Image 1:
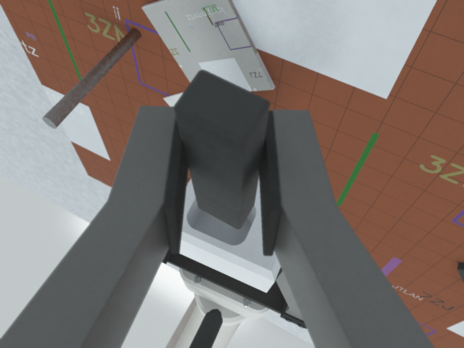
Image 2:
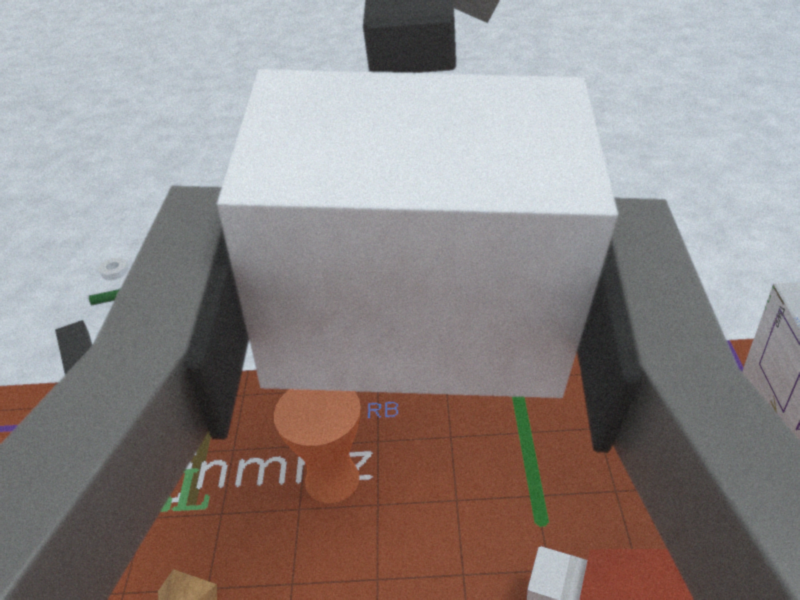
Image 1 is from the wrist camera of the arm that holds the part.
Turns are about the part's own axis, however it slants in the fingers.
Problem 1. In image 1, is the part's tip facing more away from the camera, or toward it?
away

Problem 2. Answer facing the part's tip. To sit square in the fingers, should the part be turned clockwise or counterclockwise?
clockwise
